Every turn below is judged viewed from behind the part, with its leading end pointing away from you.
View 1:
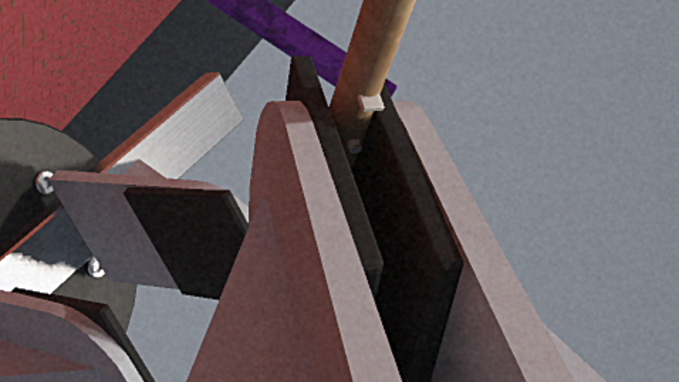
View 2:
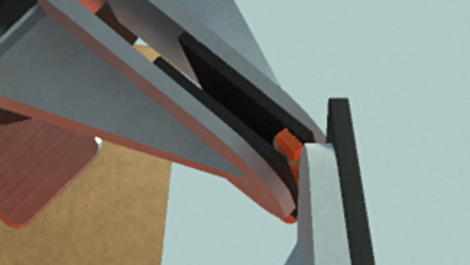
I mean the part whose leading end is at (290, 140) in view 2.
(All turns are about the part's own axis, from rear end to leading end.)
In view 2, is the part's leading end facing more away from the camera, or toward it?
Toward
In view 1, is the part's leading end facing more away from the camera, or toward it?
Away
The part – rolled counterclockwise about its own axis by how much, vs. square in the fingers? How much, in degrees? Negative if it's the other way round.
6
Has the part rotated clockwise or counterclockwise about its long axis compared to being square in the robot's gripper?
Counterclockwise
